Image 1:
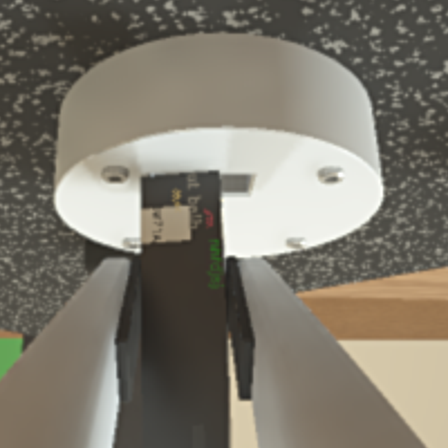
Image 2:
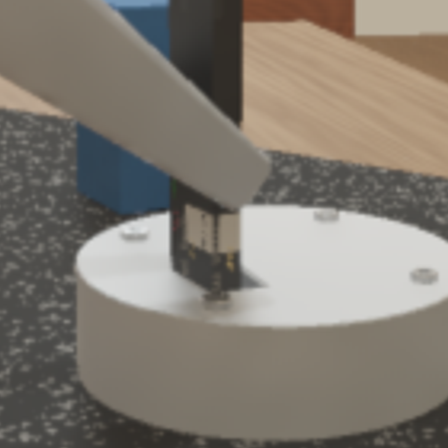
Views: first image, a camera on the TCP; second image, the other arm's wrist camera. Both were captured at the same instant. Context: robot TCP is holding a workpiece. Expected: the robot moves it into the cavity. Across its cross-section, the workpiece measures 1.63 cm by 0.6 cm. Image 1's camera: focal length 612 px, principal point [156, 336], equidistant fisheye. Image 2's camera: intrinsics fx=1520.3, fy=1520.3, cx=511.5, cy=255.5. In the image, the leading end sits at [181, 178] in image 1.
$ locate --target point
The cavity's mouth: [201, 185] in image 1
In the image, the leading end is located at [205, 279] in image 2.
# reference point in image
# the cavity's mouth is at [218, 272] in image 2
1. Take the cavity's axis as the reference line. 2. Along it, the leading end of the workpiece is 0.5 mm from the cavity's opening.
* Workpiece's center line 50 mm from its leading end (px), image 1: [187, 423]
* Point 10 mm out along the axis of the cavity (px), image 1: [202, 228]
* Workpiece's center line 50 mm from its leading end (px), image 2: [205, 14]
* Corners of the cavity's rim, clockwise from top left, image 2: [172, 259], [224, 254], [266, 286], [212, 292]
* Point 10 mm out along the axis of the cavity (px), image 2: [219, 222]
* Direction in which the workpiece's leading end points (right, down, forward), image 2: [-0.06, 0.96, 0.28]
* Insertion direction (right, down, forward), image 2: [-0.07, 0.95, 0.30]
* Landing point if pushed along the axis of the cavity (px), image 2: [205, 281]
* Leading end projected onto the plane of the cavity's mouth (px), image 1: [181, 176]

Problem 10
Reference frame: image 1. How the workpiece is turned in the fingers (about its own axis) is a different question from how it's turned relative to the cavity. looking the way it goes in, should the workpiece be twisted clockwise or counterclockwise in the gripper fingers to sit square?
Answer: clockwise

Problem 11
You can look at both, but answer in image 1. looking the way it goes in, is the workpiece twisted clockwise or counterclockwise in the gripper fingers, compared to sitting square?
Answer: counterclockwise

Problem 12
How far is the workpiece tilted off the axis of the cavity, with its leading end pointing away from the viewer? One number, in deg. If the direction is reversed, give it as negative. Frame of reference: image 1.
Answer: 0.1

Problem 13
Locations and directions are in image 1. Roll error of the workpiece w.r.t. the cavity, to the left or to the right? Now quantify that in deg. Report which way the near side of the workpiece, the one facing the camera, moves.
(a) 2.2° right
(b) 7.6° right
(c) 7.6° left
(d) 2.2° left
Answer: c

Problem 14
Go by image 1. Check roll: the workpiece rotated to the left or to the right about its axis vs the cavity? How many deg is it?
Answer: Left, 7.6°

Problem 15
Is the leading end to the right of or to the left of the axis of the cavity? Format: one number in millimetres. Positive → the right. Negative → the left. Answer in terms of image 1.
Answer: -4.2

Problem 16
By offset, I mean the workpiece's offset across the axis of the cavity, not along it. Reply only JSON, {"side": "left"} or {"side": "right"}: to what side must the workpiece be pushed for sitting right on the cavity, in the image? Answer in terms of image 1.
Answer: {"side": "right"}

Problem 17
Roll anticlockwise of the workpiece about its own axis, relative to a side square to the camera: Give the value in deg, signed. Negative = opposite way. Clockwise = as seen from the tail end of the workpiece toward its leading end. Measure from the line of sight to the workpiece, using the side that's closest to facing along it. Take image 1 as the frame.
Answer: 7.3

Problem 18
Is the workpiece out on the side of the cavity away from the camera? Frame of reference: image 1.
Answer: No

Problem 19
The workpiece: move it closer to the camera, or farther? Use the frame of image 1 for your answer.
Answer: Farther

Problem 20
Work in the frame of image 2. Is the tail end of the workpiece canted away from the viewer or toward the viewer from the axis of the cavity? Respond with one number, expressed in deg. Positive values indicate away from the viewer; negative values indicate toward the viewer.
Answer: 0.9

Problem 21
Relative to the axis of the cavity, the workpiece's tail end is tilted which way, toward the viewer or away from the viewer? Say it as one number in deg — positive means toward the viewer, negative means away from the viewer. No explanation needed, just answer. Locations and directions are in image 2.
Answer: -0.9
